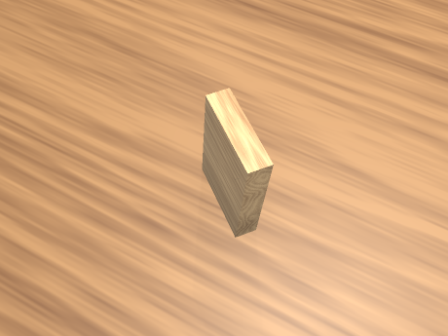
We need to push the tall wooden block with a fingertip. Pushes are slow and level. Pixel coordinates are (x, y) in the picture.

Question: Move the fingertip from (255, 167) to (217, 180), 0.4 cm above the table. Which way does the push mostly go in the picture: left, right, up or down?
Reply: left

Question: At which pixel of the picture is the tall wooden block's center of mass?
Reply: (232, 167)

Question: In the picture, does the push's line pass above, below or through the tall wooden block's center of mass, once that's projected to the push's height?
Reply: Above it

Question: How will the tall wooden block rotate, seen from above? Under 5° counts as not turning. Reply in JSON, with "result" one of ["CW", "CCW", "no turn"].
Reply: {"result": "CCW"}
